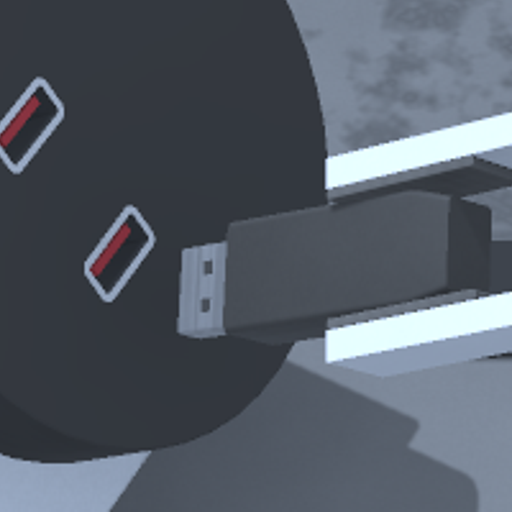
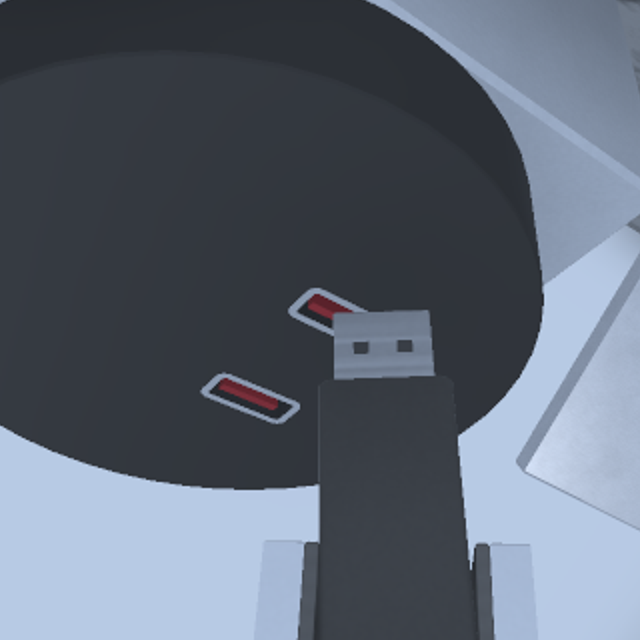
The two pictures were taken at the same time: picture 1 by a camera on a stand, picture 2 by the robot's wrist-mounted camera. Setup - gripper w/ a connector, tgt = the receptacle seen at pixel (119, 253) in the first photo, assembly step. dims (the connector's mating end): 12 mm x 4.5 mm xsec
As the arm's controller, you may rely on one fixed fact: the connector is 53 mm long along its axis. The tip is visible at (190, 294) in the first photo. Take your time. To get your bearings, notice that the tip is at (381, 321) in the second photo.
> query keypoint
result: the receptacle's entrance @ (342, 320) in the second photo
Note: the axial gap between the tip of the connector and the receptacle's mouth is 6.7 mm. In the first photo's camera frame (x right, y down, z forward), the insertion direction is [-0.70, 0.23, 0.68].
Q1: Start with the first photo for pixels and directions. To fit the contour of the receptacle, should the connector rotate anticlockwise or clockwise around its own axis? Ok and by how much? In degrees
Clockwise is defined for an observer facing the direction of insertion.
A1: clockwise, 38°

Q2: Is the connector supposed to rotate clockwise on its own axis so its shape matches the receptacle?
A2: yes

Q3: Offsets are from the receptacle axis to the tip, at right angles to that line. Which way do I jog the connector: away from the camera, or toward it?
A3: toward

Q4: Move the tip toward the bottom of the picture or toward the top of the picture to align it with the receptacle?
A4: up

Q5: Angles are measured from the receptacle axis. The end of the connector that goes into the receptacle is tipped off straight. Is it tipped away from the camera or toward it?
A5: away

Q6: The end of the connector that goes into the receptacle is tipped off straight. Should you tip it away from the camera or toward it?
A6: toward

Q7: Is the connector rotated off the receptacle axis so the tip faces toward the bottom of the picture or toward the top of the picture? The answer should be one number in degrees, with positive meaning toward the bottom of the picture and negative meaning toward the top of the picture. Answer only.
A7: -1

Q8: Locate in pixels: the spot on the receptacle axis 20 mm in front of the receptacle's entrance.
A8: (220, 232)

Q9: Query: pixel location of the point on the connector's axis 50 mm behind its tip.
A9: (450, 250)

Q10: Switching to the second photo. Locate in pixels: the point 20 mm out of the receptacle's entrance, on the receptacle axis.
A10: (340, 443)

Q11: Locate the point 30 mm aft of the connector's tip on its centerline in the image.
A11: (392, 536)

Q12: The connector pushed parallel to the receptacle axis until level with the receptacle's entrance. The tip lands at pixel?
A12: (380, 282)

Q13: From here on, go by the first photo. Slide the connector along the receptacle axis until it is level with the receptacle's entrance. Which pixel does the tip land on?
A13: (157, 300)

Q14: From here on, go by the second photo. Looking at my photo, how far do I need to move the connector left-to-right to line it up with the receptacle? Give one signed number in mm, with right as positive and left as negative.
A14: -5.1 mm
